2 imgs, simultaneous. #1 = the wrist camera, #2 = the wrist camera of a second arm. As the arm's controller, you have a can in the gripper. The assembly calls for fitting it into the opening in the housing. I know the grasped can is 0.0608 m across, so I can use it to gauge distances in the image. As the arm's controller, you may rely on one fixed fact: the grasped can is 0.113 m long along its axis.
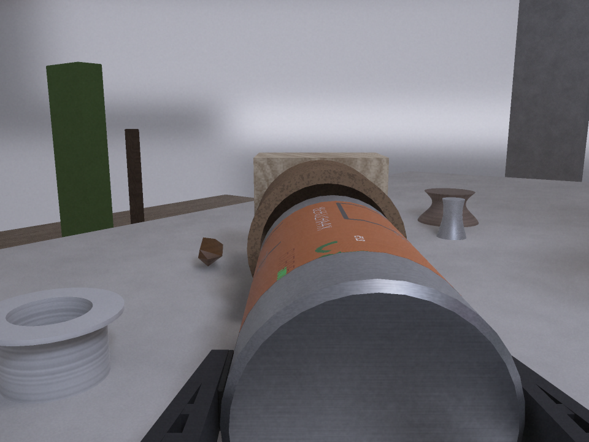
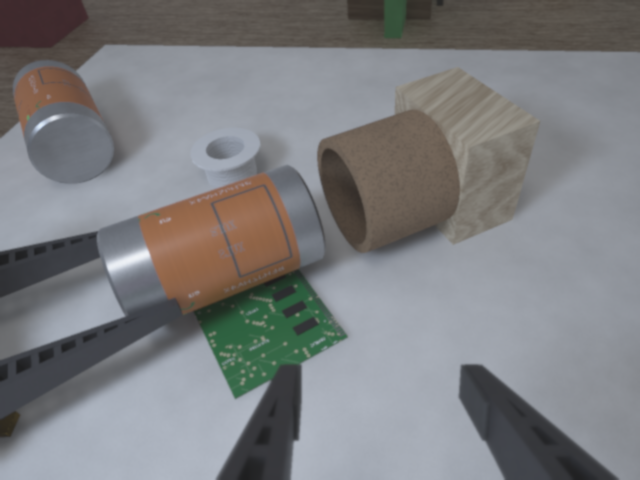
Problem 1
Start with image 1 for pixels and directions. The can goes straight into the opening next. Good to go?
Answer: Yes. It's lined up and straight, so guide it straight in.
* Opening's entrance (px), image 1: [327, 250]
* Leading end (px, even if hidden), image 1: [331, 266]
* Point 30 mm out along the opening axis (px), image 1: [331, 268]
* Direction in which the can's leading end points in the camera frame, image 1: [0.00, -0.19, 0.98]
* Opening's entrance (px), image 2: [342, 197]
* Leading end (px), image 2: [305, 211]
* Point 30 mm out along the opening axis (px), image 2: [298, 213]
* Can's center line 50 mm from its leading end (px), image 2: [227, 240]
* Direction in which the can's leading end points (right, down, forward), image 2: [0.90, -0.35, 0.24]
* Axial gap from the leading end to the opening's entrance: 25 mm
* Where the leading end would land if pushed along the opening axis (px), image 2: [342, 197]
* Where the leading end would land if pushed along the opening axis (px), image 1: [327, 251]
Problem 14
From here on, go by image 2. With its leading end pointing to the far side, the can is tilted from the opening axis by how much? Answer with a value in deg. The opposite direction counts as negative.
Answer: 0
